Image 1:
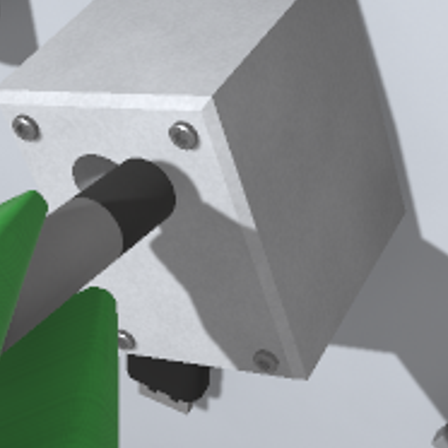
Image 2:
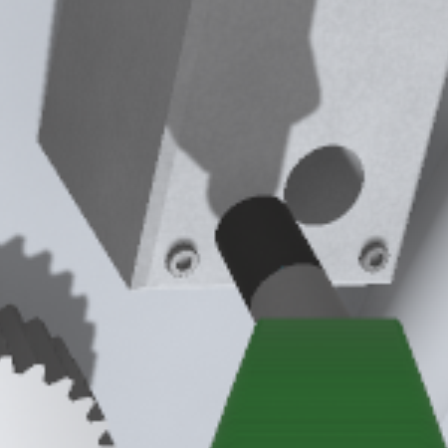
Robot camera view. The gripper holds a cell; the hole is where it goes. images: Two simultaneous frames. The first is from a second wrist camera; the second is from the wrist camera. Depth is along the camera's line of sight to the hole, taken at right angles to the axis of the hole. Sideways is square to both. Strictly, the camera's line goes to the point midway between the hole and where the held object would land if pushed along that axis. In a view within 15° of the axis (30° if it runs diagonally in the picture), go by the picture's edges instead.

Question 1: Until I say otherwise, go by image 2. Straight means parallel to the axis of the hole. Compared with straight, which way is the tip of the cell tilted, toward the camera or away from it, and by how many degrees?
Toward the camera, 7°
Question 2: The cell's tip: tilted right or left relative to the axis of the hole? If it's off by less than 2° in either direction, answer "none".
right
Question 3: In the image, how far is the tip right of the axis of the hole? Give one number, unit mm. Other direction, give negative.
-10.6
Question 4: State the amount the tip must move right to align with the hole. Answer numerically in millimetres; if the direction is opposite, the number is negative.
10.6
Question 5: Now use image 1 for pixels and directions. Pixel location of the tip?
[146, 189]
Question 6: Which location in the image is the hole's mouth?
[105, 186]
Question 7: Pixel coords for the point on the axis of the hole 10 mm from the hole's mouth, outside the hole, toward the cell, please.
[70, 225]
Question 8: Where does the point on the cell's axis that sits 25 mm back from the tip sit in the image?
[39, 270]
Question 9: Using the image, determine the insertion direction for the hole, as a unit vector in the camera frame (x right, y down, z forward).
[0.39, -0.62, 0.68]
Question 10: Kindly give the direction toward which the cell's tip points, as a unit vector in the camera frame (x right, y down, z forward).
[0.43, -0.46, 0.78]
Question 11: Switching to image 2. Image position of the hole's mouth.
[324, 185]
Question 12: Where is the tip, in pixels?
[252, 225]
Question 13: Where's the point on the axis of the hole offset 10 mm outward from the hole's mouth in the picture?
[357, 220]
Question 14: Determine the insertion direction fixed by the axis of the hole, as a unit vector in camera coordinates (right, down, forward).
[-0.44, -0.32, 0.84]
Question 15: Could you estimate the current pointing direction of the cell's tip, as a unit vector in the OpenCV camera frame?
[-0.38, -0.49, 0.78]
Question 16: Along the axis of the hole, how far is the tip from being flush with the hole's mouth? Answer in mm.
4.5 mm
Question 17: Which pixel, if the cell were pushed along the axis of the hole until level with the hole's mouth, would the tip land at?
[238, 209]
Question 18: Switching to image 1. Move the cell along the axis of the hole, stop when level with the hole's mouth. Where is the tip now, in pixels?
[162, 171]
